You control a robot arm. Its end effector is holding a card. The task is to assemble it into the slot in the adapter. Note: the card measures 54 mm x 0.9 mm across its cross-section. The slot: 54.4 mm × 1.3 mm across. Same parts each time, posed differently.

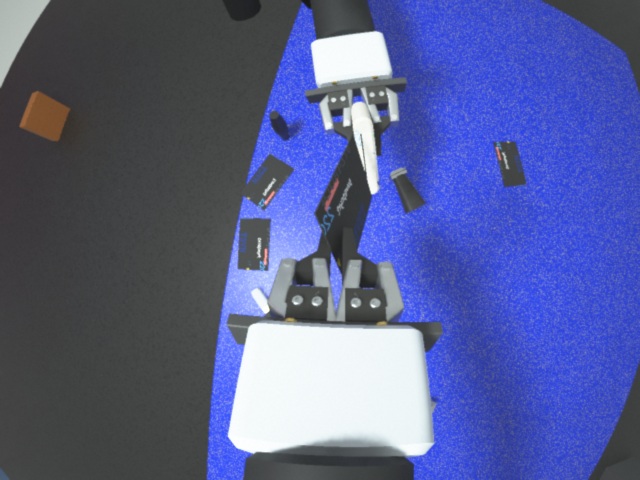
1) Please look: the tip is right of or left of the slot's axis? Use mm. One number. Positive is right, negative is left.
-1.7
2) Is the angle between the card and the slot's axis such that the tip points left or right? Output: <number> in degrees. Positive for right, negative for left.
14.0
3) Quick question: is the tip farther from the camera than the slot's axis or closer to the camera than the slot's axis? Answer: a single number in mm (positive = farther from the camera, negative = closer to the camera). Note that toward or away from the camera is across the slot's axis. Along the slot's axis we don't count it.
-7.2
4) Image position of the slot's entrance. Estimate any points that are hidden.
x=365, y=164

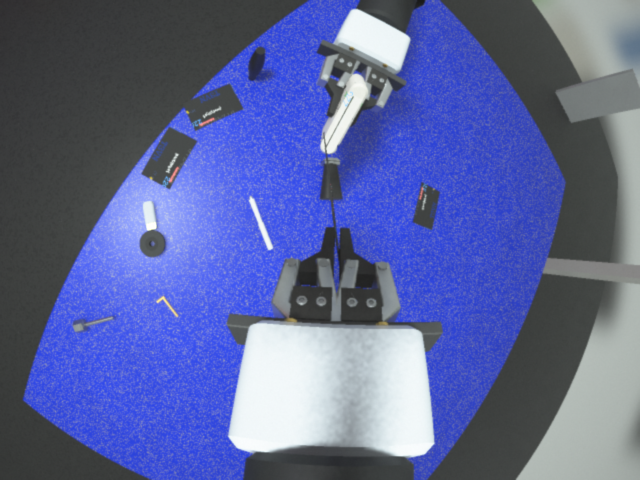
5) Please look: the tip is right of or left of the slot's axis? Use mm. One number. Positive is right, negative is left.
-6.8
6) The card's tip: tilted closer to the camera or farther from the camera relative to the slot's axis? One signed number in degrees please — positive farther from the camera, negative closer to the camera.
-2.1
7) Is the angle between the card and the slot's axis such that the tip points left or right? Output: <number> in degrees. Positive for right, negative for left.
-5.4
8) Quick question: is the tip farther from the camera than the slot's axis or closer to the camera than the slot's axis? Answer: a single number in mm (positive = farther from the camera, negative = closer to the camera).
16.6
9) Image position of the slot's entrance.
x=338, y=123

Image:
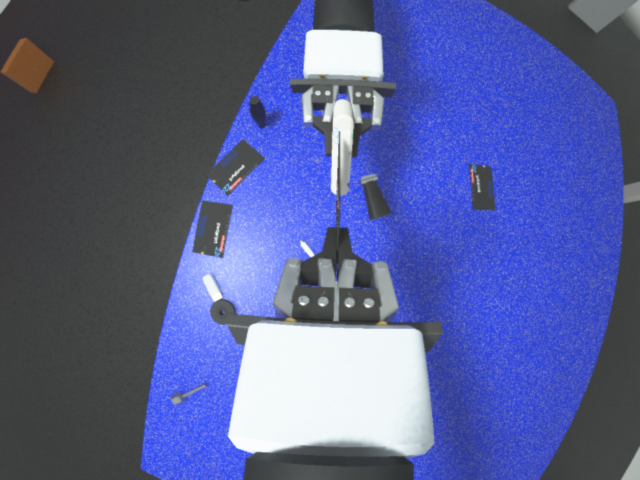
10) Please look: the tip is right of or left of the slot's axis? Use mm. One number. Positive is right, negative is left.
0.0
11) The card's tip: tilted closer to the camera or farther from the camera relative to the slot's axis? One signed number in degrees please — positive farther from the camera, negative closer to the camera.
0.0
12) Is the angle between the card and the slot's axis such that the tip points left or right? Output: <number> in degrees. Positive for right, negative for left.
0.0
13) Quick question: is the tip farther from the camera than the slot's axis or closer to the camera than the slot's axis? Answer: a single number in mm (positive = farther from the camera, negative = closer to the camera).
0.0
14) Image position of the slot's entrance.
x=338, y=163

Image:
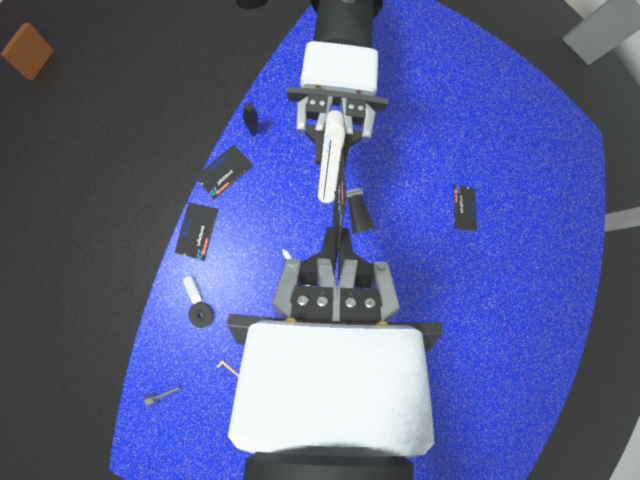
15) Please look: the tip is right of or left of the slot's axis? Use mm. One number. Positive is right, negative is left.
8.4
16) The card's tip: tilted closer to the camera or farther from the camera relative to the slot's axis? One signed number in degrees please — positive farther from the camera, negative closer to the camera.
5.3
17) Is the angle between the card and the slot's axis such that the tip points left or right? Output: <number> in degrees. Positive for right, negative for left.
0.1
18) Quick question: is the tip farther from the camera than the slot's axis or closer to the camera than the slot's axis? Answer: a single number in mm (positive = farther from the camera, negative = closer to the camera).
2.5
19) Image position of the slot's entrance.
x=327, y=171

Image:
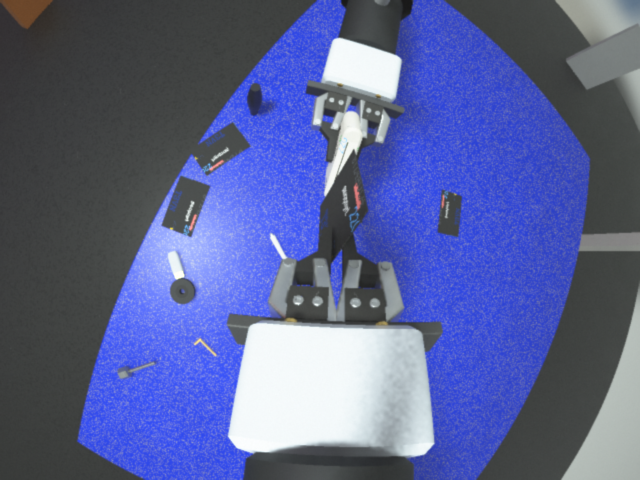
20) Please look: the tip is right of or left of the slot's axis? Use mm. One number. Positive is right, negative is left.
-1.0
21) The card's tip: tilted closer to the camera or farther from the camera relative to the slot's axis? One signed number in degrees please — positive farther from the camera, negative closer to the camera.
7.0
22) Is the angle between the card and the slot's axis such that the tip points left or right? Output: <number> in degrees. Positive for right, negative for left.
-1.7
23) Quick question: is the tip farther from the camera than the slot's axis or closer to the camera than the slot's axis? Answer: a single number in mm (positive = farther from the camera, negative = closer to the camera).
-2.3
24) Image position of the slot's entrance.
x=337, y=171

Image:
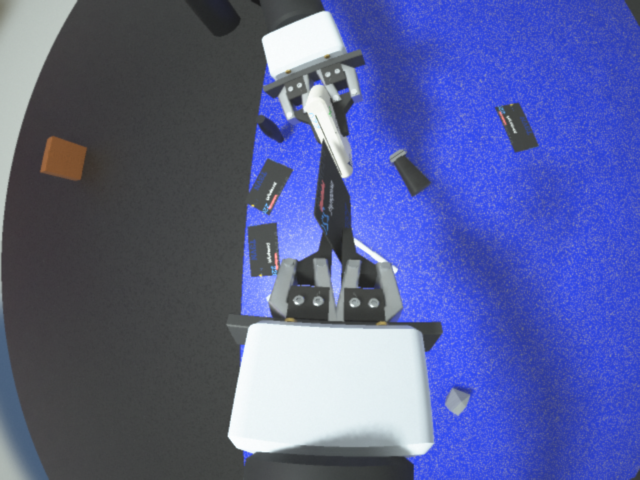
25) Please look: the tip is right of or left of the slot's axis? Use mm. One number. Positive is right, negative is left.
6.4
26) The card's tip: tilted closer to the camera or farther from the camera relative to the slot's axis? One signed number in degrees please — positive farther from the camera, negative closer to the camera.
0.6
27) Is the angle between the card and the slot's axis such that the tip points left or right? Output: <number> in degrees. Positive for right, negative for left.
0.1
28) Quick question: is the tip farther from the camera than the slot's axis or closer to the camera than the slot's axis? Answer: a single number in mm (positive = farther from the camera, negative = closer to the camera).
14.0
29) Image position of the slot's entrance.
x=329, y=146
